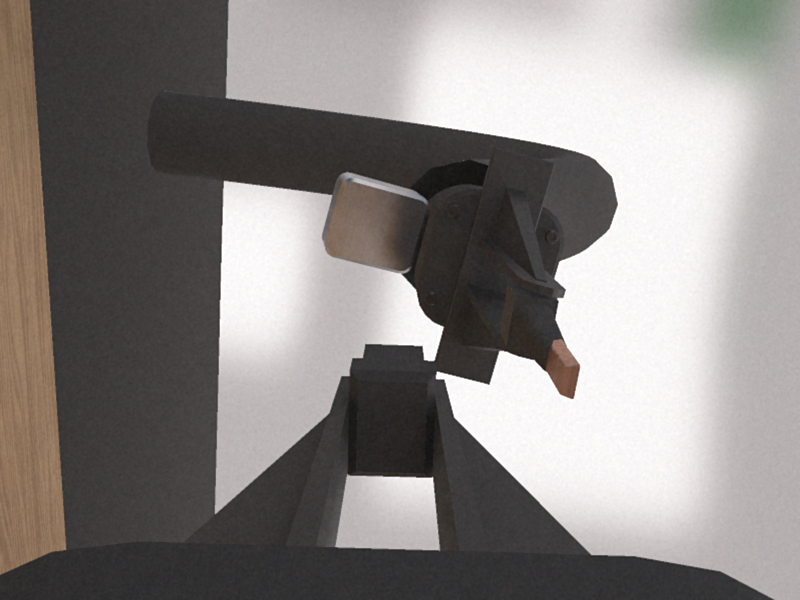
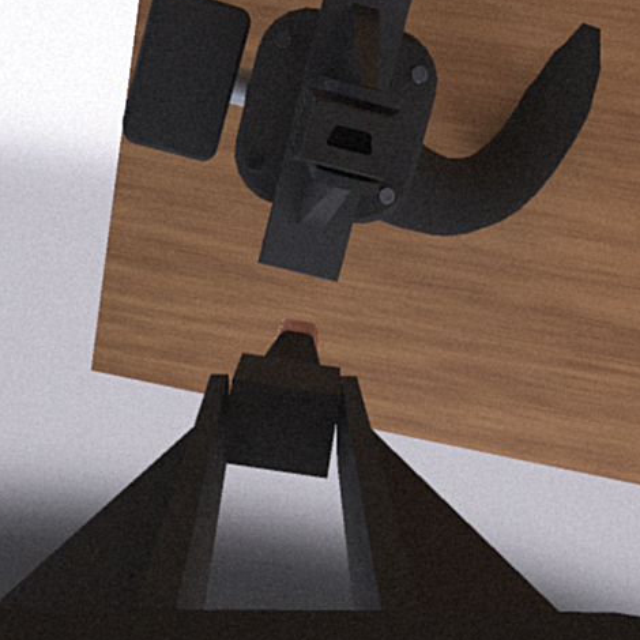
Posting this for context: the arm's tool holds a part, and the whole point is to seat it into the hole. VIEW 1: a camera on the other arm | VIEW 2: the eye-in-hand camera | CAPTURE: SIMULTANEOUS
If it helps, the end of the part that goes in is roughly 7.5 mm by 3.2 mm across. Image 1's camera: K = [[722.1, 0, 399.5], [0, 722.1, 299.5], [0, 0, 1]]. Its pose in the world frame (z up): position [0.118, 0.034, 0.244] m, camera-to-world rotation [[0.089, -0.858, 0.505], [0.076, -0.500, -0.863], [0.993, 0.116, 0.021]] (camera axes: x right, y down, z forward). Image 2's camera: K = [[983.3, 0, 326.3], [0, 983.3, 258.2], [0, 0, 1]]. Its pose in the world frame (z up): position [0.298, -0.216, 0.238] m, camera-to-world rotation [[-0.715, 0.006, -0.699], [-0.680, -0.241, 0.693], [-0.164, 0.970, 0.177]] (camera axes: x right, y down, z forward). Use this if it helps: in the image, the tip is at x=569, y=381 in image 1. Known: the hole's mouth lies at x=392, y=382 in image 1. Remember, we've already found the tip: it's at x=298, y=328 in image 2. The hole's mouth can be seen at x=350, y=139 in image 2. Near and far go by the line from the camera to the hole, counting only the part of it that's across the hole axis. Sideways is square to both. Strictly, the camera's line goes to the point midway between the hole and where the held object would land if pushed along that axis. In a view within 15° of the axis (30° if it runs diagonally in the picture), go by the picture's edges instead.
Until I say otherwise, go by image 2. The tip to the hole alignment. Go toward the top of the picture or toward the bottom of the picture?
up
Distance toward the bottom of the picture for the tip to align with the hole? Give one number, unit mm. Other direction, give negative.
-33.4
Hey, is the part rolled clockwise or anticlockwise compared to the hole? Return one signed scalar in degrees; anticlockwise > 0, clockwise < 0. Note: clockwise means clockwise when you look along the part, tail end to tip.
6
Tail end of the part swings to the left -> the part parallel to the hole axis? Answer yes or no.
no
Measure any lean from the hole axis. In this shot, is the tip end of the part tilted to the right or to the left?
It's tilted to the right.
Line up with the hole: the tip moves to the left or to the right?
right
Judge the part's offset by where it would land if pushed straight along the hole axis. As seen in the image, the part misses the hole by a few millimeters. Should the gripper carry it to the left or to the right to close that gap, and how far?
To the right, 9.3 mm
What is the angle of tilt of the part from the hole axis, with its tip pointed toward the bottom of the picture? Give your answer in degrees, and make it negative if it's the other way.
1
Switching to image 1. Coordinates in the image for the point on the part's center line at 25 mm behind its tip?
x=544, y=343
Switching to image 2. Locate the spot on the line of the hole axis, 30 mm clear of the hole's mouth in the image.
x=363, y=153
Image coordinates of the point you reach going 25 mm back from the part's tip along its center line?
x=291, y=367
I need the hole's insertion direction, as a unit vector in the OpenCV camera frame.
[-0.04, -0.18, 0.98]
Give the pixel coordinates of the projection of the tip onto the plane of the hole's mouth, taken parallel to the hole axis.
x=298, y=326
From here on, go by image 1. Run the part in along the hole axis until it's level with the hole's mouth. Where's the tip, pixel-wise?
x=571, y=384
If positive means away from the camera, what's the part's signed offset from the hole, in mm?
+12.4 mm
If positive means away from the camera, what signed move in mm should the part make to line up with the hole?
-12.4 mm
